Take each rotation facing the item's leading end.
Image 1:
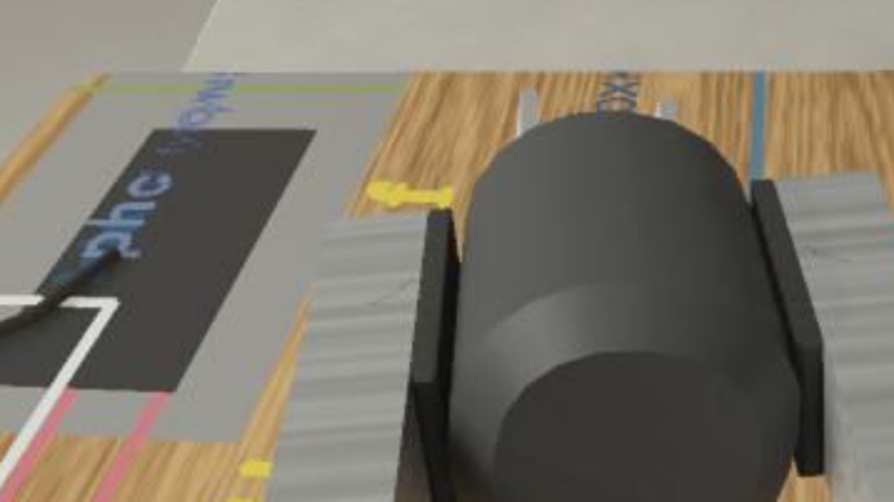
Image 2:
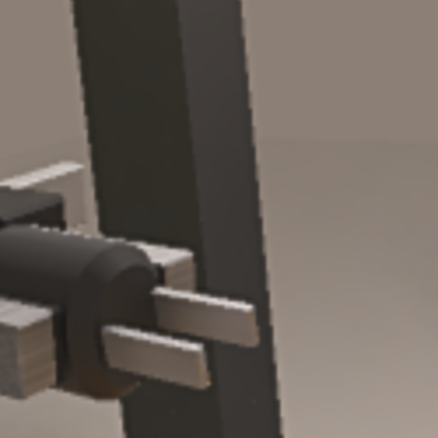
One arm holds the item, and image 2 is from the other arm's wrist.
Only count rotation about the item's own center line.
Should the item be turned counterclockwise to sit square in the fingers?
no
